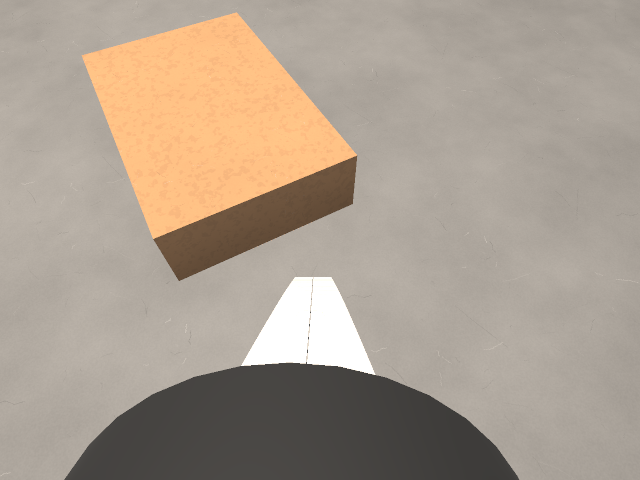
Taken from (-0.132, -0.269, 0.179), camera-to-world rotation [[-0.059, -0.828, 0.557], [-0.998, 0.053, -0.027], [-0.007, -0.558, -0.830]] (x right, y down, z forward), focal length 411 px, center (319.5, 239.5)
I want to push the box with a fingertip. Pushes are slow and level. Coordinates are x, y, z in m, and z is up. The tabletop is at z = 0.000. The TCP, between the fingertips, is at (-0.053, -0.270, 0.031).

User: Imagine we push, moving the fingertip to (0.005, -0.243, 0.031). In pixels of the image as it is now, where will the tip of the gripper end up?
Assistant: (251, 179)

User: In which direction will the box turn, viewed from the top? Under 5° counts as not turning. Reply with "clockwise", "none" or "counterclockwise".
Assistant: none

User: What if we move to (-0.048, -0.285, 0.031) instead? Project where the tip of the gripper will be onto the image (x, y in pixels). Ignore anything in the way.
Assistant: (349, 269)

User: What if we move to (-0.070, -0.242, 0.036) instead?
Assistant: (239, 322)

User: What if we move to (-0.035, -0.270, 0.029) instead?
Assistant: (311, 246)
